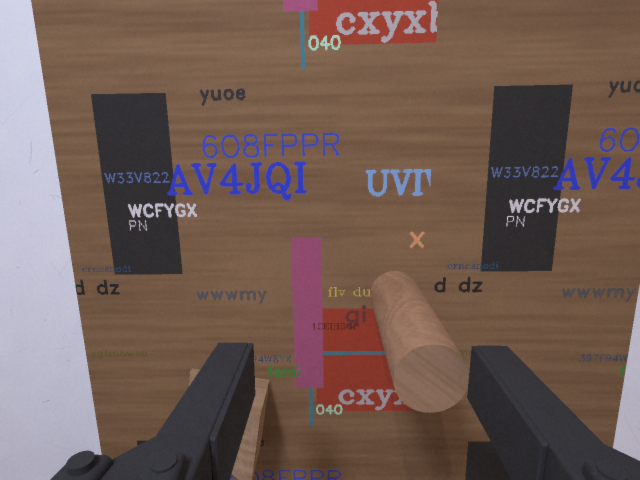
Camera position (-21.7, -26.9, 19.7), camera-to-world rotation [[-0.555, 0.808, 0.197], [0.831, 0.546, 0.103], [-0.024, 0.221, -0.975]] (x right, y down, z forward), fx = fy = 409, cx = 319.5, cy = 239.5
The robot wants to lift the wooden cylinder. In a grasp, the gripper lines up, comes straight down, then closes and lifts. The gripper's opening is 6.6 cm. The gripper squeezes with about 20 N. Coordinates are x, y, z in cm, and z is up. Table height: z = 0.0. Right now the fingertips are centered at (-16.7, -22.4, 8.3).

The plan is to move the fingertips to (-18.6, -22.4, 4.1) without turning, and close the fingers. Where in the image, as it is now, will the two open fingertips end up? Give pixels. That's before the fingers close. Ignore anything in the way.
(296, 278) and (462, 280)

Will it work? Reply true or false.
false

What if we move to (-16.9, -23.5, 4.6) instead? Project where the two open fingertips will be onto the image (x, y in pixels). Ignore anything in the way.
(249, 300) and (418, 302)

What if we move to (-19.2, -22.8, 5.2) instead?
(294, 267) and (473, 268)
